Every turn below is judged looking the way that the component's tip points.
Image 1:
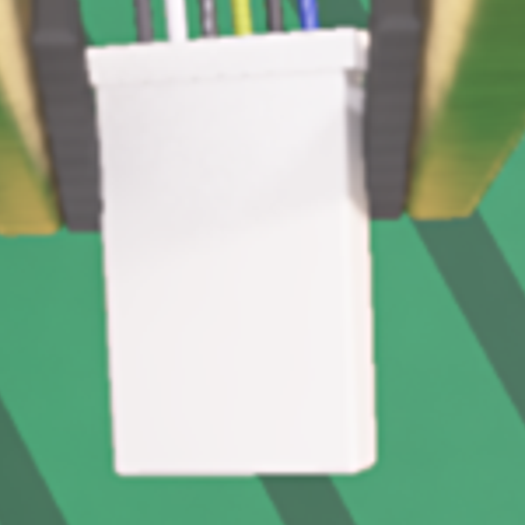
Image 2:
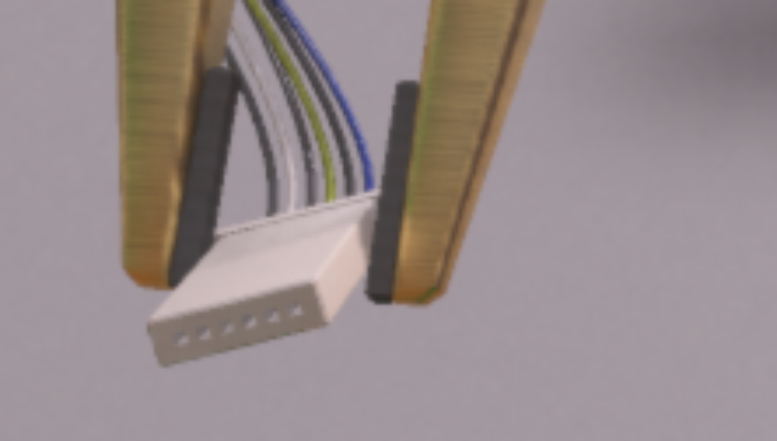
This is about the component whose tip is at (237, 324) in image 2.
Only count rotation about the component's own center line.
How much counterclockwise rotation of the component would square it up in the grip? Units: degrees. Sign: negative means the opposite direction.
19
